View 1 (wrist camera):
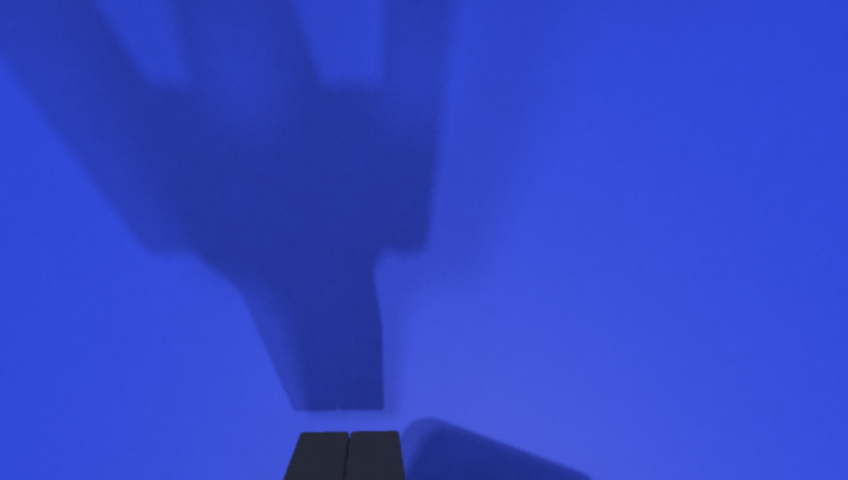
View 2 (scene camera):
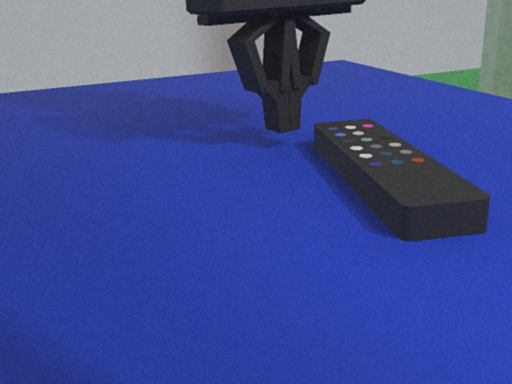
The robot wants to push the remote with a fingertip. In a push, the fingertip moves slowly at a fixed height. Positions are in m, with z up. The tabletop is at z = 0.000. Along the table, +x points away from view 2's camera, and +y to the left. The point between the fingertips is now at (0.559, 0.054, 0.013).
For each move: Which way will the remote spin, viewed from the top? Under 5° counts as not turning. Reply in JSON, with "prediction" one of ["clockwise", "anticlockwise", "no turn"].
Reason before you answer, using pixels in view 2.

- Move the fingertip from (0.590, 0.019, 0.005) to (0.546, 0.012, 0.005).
Center of mass: (382, 166)
Path: (326, 126) to (344, 141)
Looking along the push, its line passes 0.002 m right of the center of mass.
That leaves almost no lever to turn it.
Answer: {"prediction": "no turn"}
